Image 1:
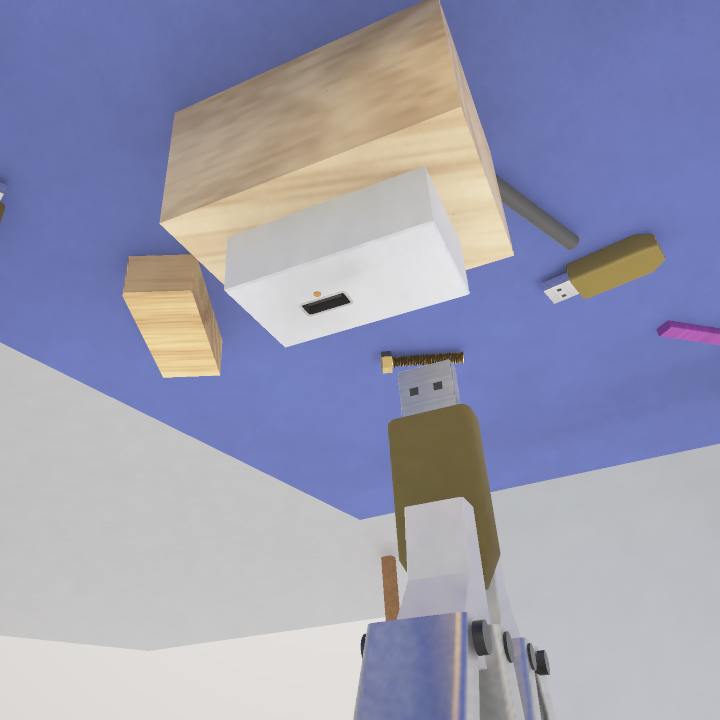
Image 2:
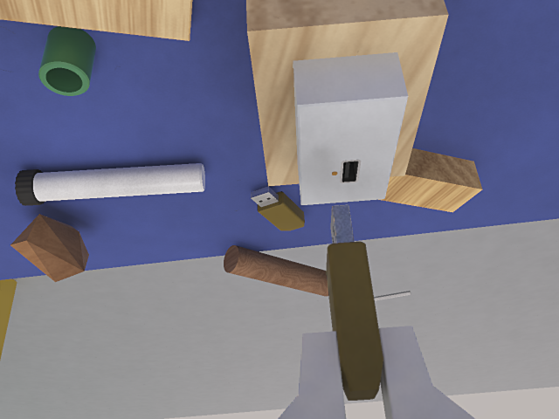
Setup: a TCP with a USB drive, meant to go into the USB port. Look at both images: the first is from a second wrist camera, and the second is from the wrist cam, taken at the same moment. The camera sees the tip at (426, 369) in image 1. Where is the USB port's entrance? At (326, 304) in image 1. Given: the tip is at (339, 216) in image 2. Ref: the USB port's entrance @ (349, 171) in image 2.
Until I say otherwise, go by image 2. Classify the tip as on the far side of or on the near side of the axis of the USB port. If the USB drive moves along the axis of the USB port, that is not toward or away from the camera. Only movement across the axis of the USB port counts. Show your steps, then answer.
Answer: Image 2: tip at (339, 216), USB port at (349, 171)
Image 1: tip at (426, 369), USB port at (326, 304)
Let g be the gap along the axis, d the offset away from image 2's camera, and s the offset to the right in image 2
s ≈ -5.0 mm
In image 2 it looks 11.4 mm out along the axis: 0.83 g + 0.55 d + 0.01 s = 11.4
In image 1 it looks 21.4 mm across the axis (right is positive): -0.85 d + 0.53 s = 21.4
Solving: g = 32.5 mm, d = -28.3 mm
=> near side

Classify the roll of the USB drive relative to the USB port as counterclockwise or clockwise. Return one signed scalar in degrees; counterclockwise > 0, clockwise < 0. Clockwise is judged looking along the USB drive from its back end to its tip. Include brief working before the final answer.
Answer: Across its tip, its midline runs from (331, 216) to (347, 215)
Matched to the USB port, that would run from (331, 216) to (347, 215)
So it's rolled about 0°
=> 0

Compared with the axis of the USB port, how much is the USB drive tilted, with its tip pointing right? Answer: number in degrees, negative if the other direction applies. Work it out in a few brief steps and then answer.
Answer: Tip at (339, 216)
30 mm back along its center line: (353, 324)
If it were straight, that would be at (353, 324)
The difference has a component of 0.0 px left
At about 4.19 px/mm, that's 0.0 / 4.19 = 0.0 mm
Its back end leans asin(0.0 / 30) = 0° that way
=> 0

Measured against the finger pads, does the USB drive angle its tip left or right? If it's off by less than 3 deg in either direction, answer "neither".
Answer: neither
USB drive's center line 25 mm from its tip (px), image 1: (440, 479)
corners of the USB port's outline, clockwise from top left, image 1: (301, 305), (343, 292), (351, 302), (309, 315)
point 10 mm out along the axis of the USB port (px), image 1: (327, 335)
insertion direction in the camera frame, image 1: [-0.05, -0.86, 0.51]
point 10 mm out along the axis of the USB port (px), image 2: (353, 196)
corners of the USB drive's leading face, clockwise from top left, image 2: (331, 205), (349, 204), (346, 226), (330, 227)
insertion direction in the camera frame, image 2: [-0.05, -0.86, 0.51]
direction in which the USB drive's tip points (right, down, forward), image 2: [-0.05, -0.86, 0.51]
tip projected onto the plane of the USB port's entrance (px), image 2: (327, 122)
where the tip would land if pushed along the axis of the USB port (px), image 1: (411, 254)

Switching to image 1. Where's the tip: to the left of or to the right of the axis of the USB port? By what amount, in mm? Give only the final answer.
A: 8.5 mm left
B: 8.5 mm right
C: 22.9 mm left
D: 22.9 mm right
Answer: D

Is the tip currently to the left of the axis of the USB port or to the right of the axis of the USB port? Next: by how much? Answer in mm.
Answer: right, 22.9 mm
